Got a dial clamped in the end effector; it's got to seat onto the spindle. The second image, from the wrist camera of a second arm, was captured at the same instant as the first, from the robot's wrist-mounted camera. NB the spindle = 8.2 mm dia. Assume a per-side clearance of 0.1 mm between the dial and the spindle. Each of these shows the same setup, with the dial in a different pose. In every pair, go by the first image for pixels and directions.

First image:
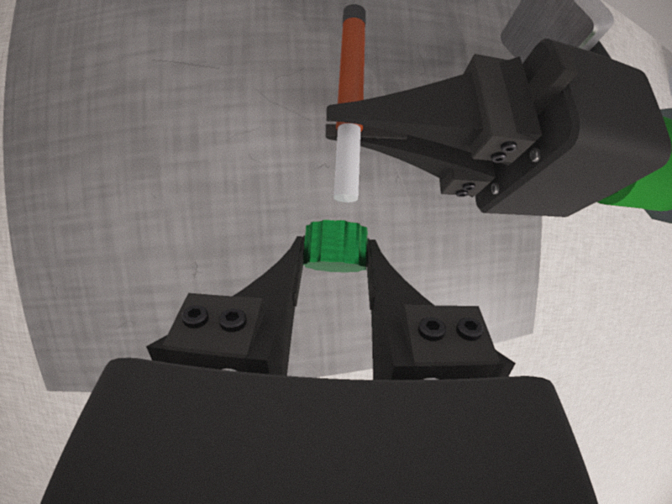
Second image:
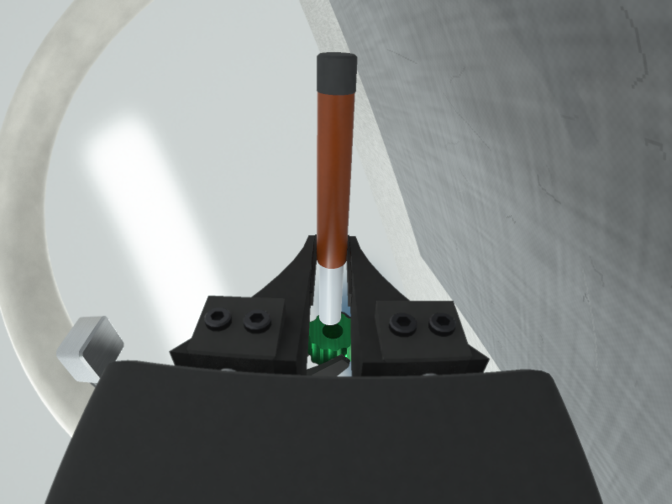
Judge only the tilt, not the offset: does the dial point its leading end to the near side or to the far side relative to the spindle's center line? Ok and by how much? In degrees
0°
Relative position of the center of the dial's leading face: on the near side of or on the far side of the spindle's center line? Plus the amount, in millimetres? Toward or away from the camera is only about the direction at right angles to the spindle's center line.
Far side, 1.1 mm
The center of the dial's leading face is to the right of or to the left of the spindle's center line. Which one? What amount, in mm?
Left, 2.4 mm

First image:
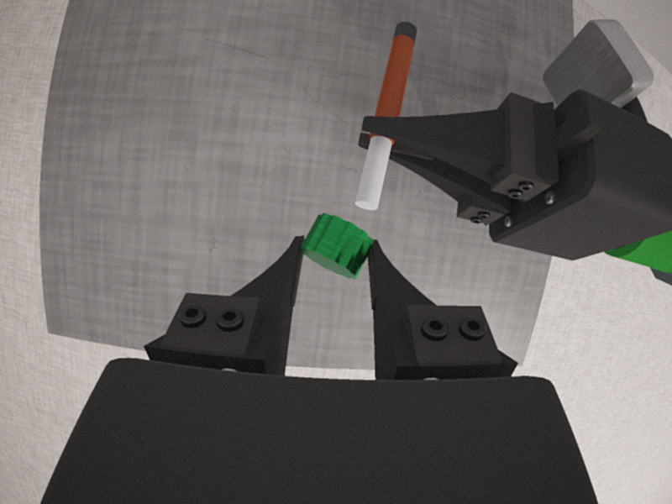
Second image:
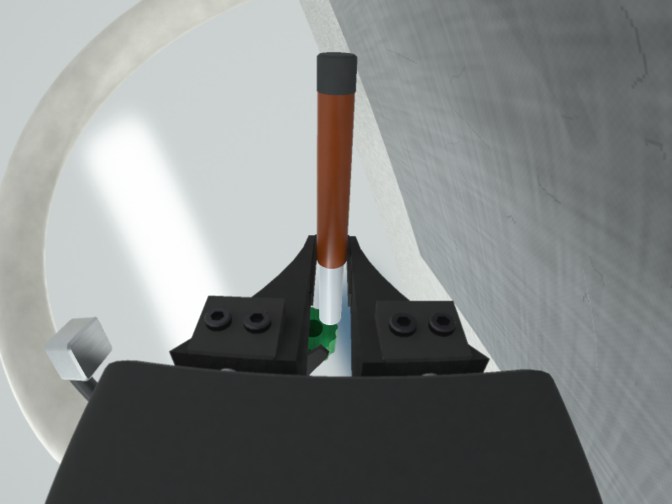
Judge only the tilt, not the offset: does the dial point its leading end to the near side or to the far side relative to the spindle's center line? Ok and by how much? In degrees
Far side, 1°
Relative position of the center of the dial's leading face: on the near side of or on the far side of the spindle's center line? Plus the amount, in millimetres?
Near side, 7.2 mm
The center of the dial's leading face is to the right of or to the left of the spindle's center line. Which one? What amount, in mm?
Left, 4.9 mm

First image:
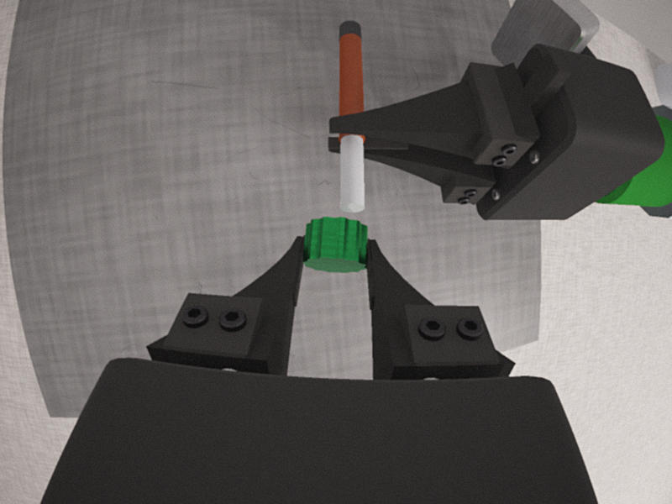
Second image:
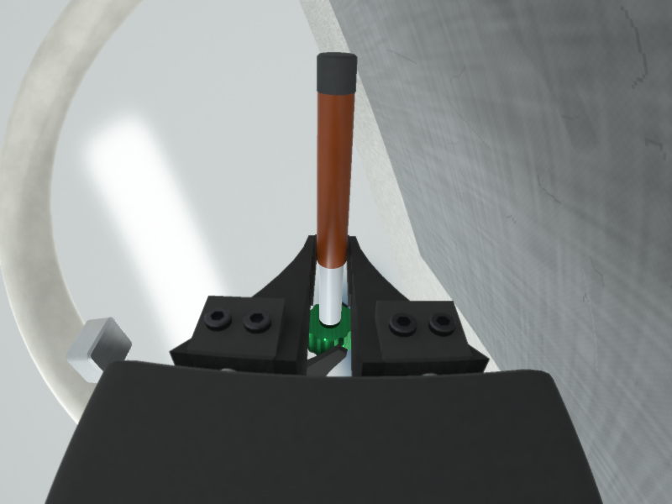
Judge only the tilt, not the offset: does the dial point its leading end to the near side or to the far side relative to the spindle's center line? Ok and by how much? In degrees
0°
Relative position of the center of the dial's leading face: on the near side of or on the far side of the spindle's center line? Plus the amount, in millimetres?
Near side, 0.4 mm
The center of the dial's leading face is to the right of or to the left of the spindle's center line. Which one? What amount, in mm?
Left, 5.1 mm

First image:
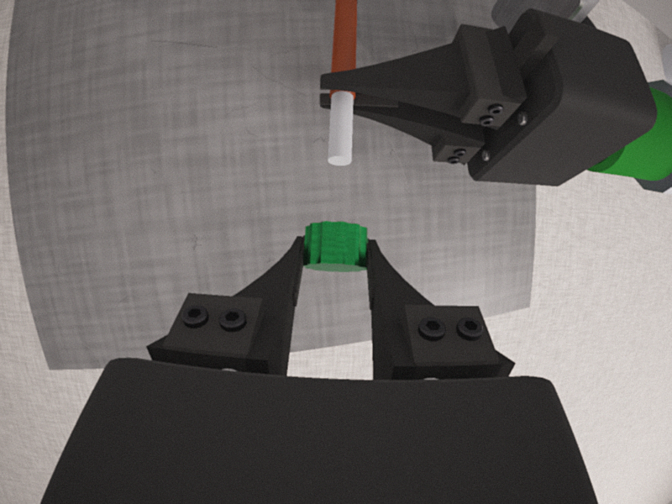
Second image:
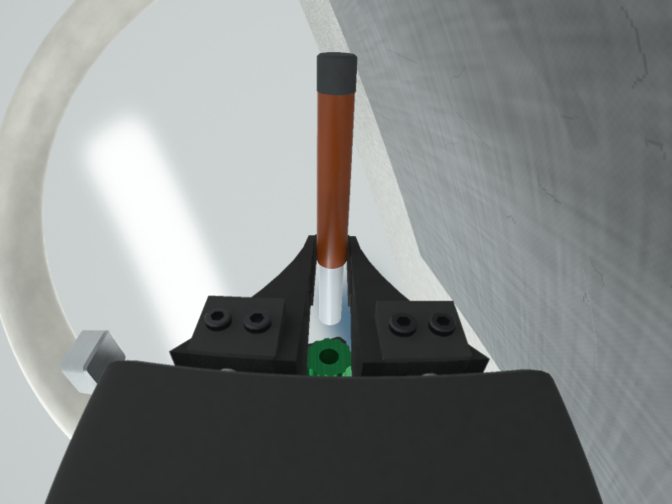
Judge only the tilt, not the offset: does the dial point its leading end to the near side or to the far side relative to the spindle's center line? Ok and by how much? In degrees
0°
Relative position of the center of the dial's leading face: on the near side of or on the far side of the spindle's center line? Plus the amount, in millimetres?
0.0 mm
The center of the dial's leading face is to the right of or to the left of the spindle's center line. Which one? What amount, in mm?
0.0 mm

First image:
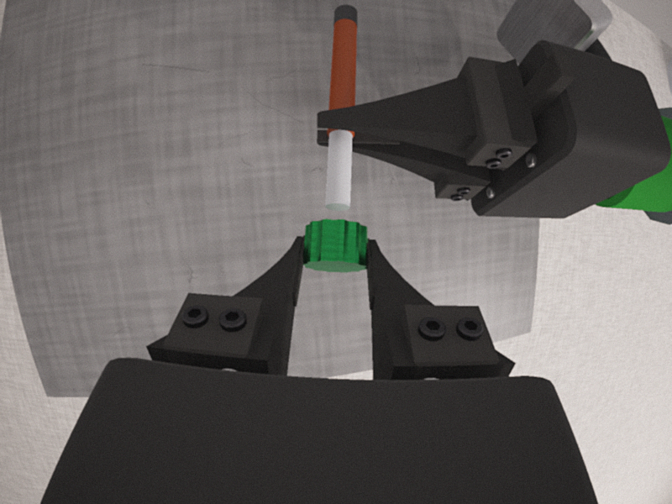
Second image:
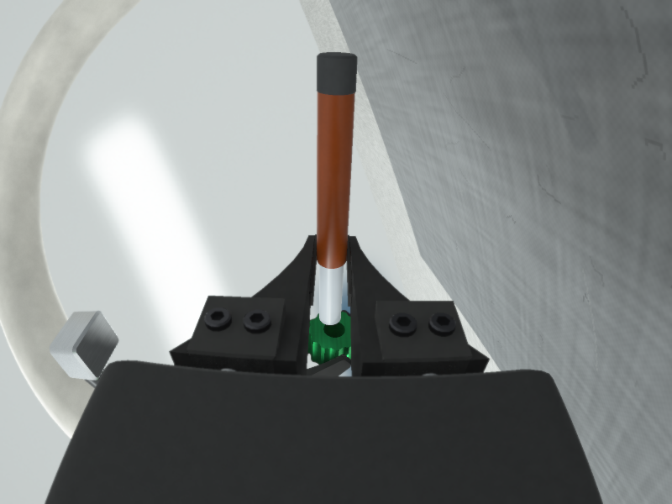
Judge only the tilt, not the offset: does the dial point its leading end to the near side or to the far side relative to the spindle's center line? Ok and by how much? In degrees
Far side, 2°
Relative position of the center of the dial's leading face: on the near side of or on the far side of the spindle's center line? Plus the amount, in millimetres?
Far side, 1.8 mm

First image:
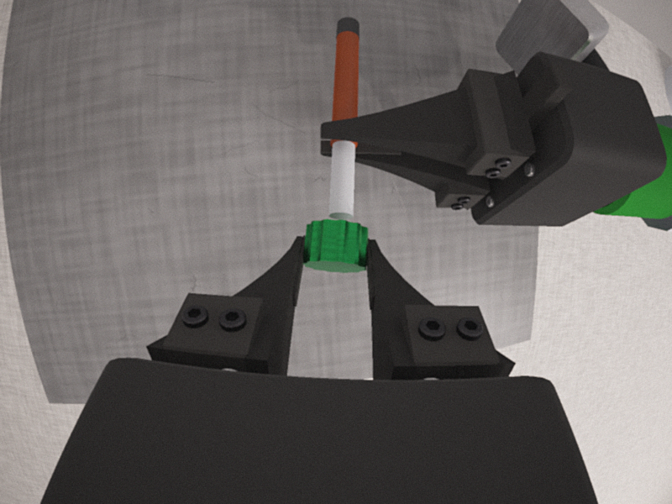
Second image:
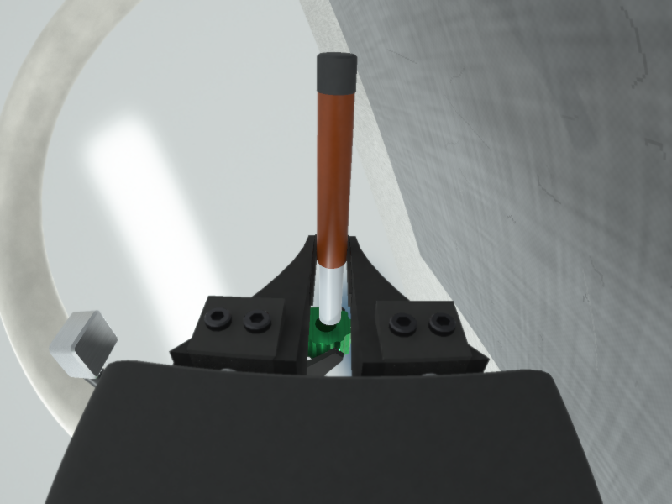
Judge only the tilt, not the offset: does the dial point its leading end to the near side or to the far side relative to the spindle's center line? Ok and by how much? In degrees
0°
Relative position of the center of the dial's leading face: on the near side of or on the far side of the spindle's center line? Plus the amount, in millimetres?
Near side, 1.6 mm
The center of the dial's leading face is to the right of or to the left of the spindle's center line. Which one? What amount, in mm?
Left, 0.9 mm
